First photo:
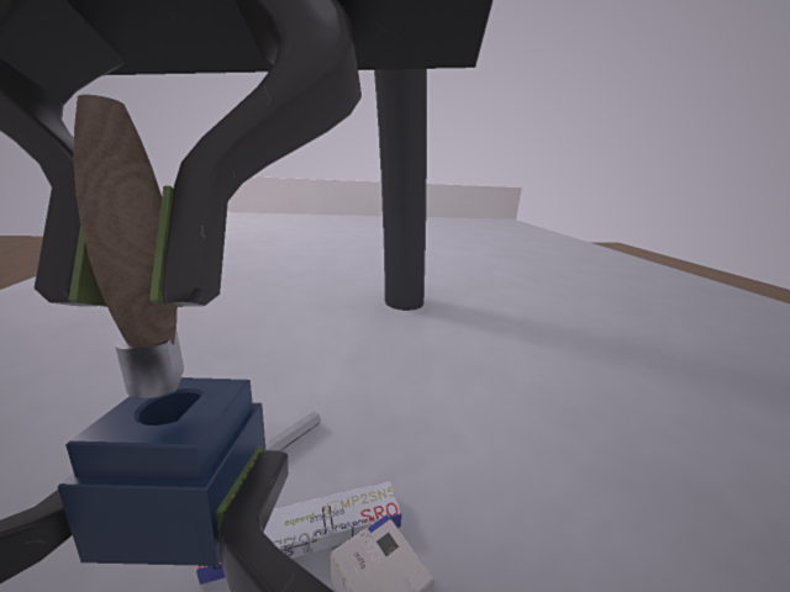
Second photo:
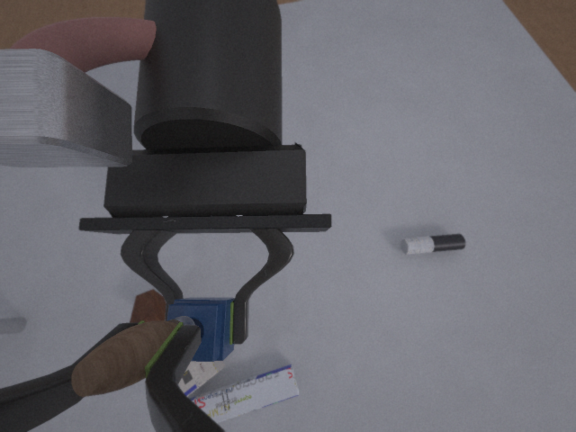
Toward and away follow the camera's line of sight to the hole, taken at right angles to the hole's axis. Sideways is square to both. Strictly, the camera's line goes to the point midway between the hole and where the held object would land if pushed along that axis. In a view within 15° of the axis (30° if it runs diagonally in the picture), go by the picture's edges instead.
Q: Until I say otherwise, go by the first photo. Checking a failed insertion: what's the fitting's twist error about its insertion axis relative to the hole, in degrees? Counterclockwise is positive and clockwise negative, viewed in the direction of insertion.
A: 23.2°

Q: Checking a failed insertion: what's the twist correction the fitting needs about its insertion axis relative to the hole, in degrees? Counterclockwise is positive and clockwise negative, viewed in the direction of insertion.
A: -23.2°

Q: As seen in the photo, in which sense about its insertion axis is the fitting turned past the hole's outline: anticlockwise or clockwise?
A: anticlockwise

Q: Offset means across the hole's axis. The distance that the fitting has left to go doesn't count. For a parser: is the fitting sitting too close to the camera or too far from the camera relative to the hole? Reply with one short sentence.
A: It is too close to the camera.

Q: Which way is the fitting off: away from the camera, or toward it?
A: toward

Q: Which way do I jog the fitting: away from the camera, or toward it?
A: away

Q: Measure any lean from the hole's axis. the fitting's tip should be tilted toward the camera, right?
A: no

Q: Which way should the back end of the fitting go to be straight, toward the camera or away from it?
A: Toward the camera, by 2.6°.

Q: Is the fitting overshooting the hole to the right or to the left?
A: left

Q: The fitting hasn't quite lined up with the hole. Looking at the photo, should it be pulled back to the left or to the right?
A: It should be pulled back to the right.

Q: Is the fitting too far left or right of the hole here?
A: left
